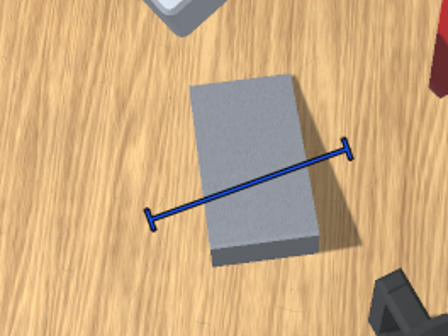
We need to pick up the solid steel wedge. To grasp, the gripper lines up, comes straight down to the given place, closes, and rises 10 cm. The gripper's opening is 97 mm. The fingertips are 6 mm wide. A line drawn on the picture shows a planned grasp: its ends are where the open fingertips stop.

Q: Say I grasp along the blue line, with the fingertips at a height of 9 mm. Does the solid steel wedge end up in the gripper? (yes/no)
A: yes
